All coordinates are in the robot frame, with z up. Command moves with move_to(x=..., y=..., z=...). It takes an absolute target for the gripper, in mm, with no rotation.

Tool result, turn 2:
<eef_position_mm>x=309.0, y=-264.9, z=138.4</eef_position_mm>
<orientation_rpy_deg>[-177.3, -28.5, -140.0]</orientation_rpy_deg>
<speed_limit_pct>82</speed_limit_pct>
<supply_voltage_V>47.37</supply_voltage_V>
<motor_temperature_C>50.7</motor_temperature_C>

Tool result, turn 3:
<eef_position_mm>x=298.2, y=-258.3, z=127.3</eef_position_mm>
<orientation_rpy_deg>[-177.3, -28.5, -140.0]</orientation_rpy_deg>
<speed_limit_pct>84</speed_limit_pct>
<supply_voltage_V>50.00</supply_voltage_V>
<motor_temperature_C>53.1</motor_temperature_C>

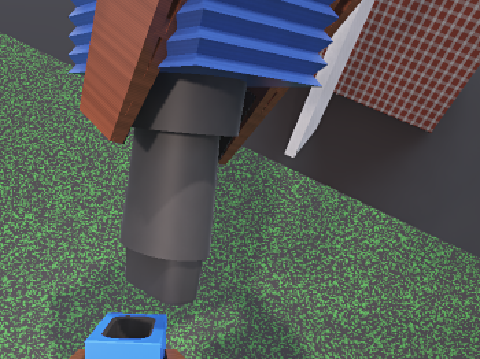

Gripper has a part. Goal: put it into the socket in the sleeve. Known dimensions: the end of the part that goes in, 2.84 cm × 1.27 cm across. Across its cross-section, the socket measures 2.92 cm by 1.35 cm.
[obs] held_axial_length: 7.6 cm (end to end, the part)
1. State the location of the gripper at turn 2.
x=309.0, y=-264.9, z=138.4

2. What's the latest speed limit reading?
84%
